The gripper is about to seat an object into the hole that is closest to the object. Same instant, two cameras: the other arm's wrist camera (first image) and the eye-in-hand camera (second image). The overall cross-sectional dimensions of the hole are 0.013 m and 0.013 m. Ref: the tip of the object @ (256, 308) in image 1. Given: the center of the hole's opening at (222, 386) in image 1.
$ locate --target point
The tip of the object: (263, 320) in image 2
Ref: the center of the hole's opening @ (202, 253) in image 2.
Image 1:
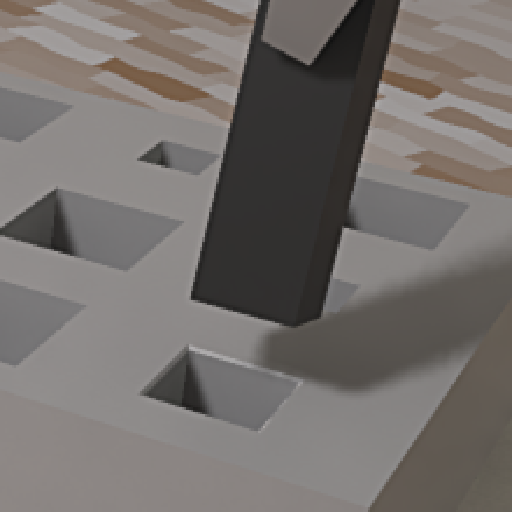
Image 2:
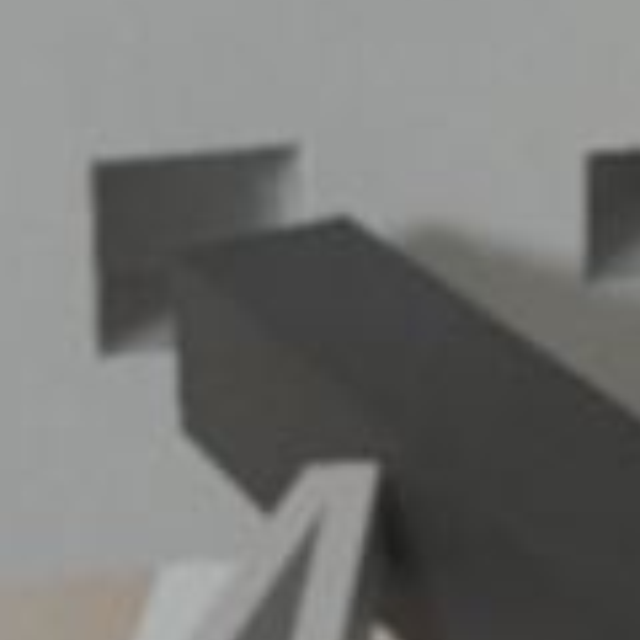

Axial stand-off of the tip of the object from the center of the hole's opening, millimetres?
9 mm

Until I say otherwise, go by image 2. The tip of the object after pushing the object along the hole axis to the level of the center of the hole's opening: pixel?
(249, 270)

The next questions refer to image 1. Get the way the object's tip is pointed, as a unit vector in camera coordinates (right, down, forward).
[-0.20, 0.95, 0.22]

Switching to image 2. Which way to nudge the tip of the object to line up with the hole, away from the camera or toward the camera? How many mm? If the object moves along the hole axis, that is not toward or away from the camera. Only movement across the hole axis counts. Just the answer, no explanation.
toward, 2 mm

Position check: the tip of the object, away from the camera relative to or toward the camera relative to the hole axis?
away

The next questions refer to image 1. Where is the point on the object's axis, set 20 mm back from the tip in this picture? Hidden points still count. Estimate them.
(301, 123)

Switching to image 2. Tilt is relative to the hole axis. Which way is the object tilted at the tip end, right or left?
Left

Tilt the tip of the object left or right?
Right

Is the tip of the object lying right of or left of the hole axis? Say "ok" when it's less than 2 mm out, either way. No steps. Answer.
right

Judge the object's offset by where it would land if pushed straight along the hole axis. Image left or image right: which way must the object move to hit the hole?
Image left

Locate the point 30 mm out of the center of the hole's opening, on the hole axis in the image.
(245, 450)

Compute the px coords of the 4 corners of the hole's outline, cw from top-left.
(93, 163), (302, 146), (307, 339), (101, 360)

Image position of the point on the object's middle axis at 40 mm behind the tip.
(585, 585)

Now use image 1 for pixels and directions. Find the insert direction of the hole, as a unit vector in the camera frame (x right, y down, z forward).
[-0.07, 0.88, 0.48]

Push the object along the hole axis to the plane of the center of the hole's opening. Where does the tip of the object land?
(244, 379)

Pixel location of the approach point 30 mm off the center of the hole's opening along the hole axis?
(263, 124)

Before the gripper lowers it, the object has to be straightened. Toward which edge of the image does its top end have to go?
Left

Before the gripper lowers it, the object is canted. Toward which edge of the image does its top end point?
Right
